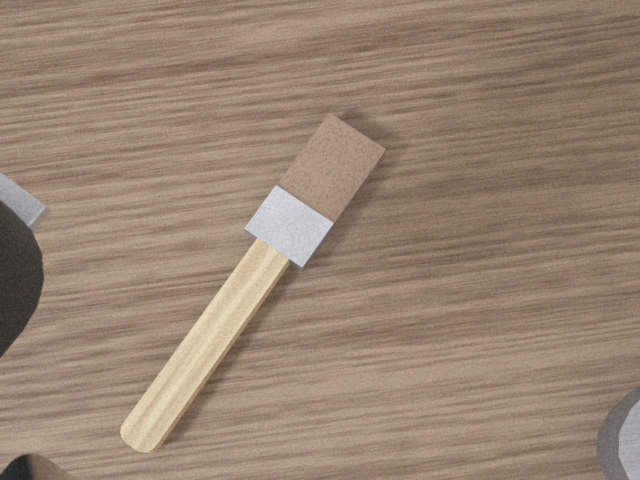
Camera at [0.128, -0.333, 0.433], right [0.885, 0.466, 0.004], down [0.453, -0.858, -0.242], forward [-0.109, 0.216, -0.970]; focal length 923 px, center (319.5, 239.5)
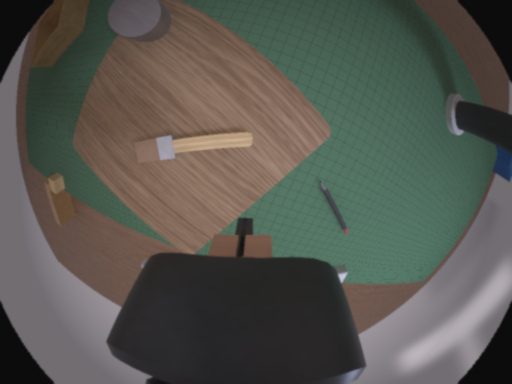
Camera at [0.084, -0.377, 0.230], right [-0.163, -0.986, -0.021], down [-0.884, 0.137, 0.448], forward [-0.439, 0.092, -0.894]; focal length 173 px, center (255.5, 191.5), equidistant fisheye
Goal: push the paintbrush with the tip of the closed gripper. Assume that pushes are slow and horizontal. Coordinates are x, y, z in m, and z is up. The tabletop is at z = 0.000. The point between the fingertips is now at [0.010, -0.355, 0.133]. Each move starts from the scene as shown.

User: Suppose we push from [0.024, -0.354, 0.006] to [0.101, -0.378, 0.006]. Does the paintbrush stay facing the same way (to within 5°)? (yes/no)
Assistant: no

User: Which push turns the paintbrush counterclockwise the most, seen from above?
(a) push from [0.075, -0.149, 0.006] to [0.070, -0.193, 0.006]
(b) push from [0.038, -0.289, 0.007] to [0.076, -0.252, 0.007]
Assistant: (b)

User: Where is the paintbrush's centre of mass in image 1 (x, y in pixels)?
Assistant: [265, 262]

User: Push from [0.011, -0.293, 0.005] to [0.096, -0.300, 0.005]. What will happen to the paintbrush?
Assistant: It slides, and turns counterclockwise by about 35° (seen from above).

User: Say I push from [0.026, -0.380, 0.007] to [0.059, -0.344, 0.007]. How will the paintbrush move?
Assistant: It slides, and turns counterclockwise by about 10° (seen from above).

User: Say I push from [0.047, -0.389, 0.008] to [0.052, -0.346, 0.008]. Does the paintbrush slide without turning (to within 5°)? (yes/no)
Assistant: yes

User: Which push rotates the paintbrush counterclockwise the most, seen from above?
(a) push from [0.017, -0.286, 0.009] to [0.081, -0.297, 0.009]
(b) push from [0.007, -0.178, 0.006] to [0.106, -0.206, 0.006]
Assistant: (a)

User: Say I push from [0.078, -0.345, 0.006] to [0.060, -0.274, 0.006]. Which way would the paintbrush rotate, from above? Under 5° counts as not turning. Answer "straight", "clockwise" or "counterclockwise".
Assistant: clockwise

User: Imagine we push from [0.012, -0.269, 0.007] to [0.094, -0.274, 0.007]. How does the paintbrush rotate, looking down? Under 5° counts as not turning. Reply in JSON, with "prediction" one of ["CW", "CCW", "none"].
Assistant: {"prediction": "CCW"}
